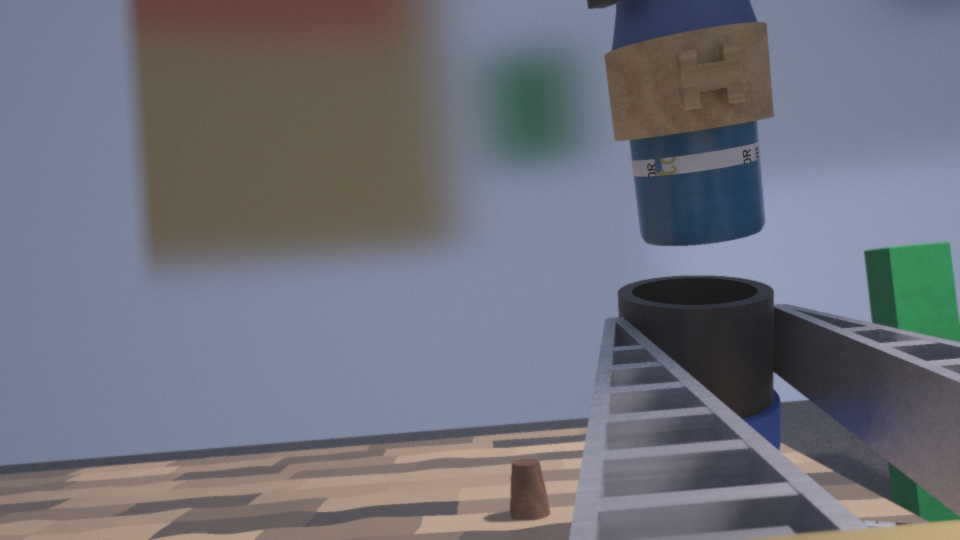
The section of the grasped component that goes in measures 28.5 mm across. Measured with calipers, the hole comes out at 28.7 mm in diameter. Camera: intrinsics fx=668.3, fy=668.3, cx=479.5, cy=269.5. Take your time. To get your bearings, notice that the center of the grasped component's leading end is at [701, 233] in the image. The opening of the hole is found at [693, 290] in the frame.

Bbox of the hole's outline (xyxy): [631, 278, 757, 304]
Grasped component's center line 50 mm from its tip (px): [680, 17]
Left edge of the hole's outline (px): [632, 290]
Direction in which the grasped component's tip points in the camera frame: [0.16, 0.97, 0.18]
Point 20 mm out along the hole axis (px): [691, 207]
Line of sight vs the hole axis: 77°
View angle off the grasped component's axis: 80°
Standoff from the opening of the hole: 0.013 m
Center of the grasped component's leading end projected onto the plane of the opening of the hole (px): [702, 287]
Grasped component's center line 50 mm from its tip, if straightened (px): [698, 15]
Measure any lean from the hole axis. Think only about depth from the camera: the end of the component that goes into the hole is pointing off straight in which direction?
Away from the camera
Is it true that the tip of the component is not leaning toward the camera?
Yes
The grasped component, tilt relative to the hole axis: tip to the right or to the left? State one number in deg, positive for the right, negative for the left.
4
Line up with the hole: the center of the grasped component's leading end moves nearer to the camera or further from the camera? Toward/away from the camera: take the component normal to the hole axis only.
Nearer
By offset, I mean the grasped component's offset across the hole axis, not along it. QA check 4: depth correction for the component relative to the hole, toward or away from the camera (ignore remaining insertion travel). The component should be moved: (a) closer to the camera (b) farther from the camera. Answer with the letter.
a
